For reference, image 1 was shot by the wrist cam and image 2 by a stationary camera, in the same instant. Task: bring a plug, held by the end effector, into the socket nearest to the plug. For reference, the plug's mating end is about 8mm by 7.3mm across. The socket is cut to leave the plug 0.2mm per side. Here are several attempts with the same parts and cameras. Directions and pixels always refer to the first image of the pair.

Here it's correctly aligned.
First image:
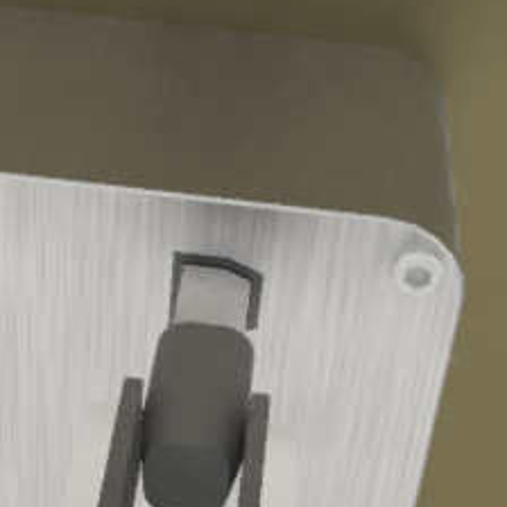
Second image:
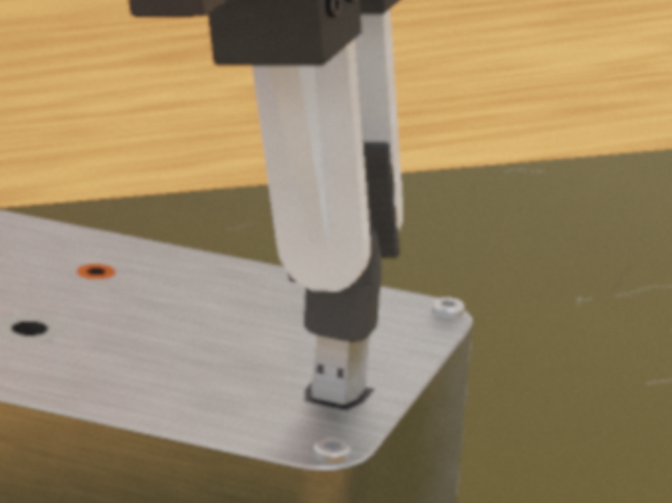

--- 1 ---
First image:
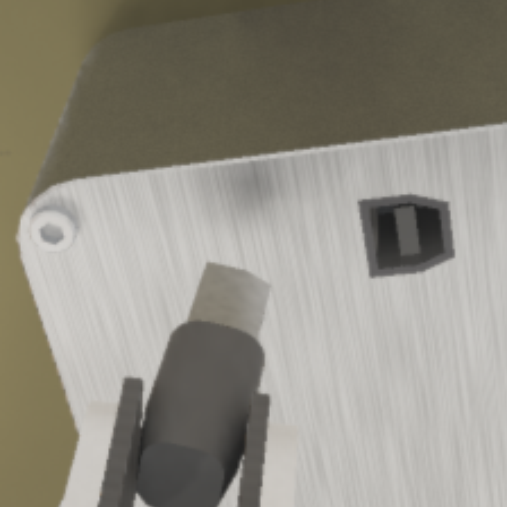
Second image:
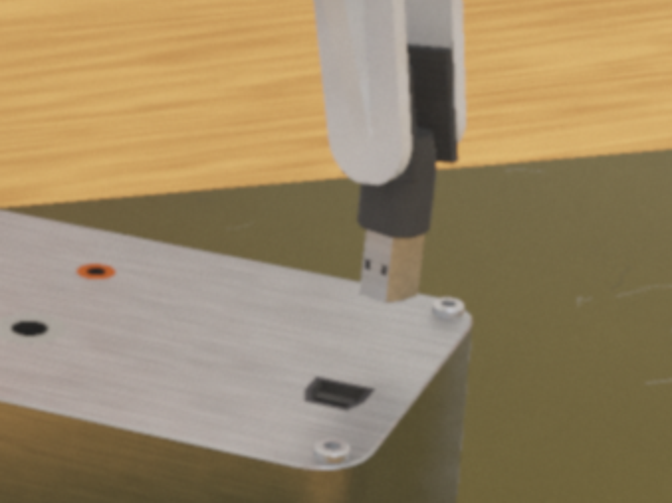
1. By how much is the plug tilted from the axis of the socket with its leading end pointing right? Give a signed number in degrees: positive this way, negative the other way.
5

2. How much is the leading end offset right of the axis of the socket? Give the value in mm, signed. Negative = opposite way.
-18.7

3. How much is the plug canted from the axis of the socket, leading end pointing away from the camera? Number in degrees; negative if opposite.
-1
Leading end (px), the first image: x=234, y=296
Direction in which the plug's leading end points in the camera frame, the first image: [0.20, -0.58, 0.79]
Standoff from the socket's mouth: 10.9 mm

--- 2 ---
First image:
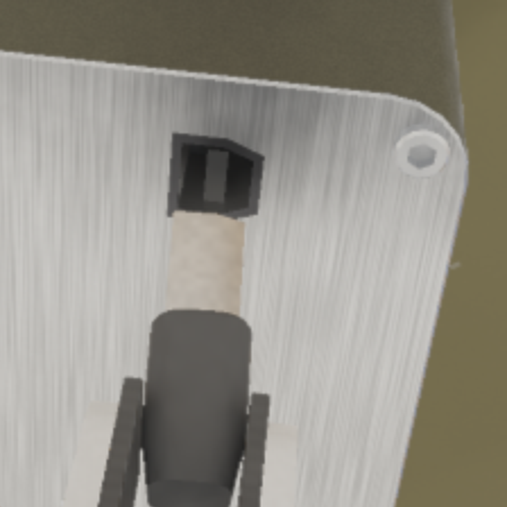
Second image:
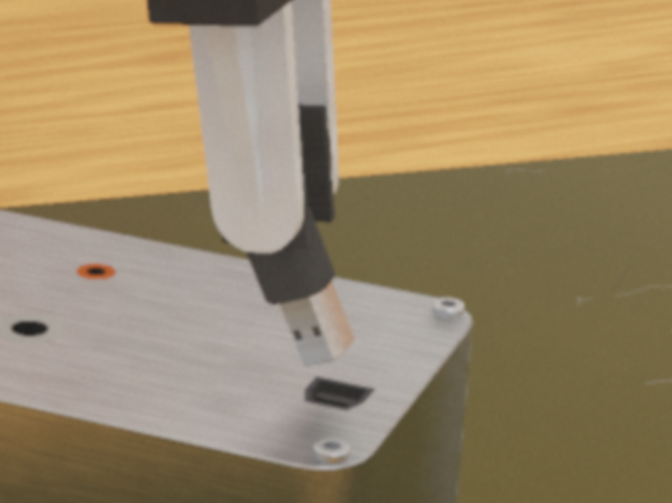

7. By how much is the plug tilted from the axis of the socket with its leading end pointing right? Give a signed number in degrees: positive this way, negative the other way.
-5

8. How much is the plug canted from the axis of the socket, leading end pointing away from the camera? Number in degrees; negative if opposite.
-24
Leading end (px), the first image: x=208, y=232
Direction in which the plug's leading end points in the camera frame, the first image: [0.07, -0.87, 0.48]
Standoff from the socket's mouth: 7.0 mm

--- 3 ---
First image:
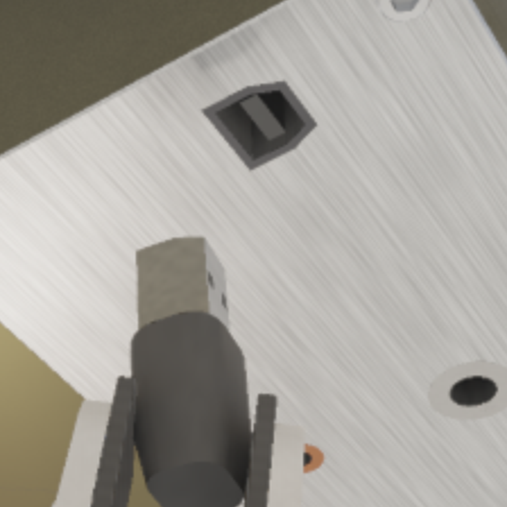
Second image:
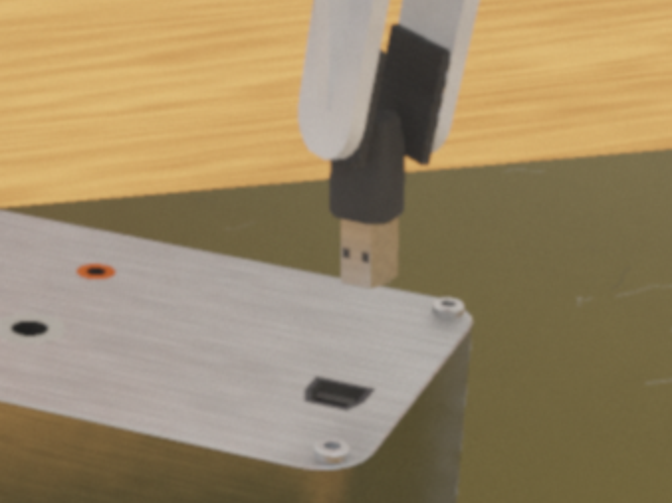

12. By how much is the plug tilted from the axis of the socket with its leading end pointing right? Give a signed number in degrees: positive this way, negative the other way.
-2

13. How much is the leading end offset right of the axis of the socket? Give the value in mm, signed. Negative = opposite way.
-9.4

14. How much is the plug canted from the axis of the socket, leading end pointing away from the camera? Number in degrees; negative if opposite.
-2
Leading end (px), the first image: x=183, y=261
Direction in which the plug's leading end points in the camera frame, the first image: [-0.04, -0.75, 0.67]
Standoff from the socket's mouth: 16.7 mm

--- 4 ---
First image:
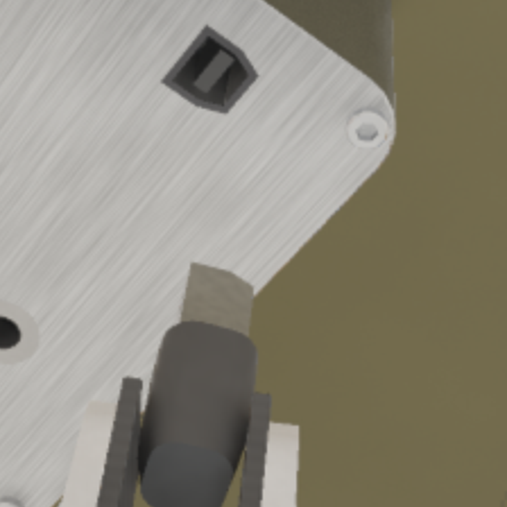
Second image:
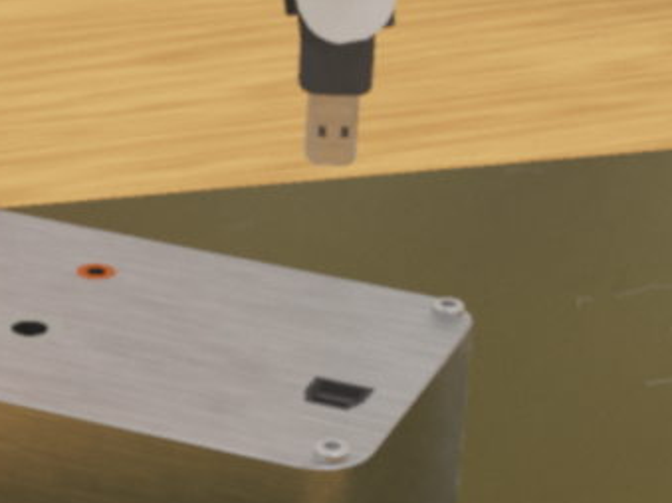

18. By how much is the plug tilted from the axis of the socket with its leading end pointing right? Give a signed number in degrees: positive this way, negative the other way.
0

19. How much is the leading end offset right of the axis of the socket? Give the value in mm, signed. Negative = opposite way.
5.1

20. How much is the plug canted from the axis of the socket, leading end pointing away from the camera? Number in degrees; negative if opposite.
0
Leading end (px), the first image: x=215, y=297
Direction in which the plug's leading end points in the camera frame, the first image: [0.11, -0.58, 0.81]
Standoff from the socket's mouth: 44.1 mm
